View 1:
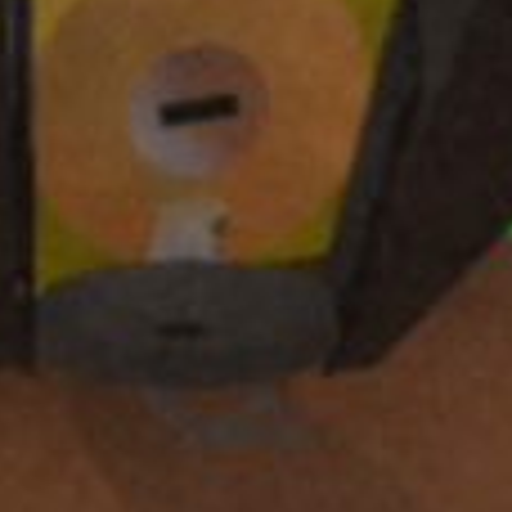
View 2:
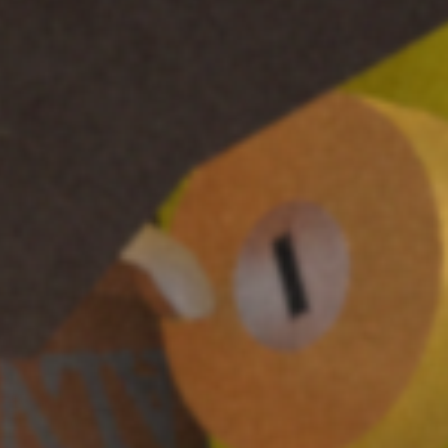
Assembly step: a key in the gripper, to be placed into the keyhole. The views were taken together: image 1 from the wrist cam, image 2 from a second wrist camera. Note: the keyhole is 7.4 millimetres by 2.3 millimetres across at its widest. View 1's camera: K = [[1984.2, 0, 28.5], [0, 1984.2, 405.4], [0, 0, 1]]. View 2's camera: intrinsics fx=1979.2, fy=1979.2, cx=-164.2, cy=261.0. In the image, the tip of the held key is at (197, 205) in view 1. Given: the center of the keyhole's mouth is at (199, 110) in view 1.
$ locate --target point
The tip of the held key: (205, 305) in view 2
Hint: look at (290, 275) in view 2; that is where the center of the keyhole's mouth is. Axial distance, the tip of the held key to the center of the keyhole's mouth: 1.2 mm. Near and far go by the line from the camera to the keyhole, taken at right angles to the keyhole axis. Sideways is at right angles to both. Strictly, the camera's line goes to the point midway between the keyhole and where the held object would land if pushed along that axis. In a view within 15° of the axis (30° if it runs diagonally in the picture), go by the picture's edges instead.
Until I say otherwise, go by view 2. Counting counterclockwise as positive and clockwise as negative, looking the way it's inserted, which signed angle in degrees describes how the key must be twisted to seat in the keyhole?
6°
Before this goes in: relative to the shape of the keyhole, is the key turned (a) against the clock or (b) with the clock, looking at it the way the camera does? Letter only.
b
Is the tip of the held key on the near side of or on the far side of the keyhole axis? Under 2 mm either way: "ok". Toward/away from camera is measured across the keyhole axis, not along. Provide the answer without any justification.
Far side
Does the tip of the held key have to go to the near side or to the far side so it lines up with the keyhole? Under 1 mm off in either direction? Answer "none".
Near side
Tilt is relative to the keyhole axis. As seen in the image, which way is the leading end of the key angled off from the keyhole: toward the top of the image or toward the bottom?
bottom
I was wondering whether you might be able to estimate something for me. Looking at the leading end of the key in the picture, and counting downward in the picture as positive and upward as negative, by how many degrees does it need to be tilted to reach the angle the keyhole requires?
-17°
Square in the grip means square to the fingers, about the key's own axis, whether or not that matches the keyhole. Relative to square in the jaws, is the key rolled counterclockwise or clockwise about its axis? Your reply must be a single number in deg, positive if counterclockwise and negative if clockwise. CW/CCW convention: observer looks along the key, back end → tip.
1
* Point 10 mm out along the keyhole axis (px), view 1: (223, 156)
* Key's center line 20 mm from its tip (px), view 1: (190, 268)
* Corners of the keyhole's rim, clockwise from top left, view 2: (270, 242), (290, 230), (310, 310), (290, 321)
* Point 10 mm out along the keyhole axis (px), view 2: (203, 261)
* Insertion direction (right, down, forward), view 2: [0.83, 0.12, 0.54]
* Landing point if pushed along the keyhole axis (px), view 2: (216, 307)
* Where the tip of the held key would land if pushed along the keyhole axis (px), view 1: (195, 200)
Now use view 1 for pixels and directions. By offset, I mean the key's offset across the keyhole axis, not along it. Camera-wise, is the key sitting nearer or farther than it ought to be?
farther
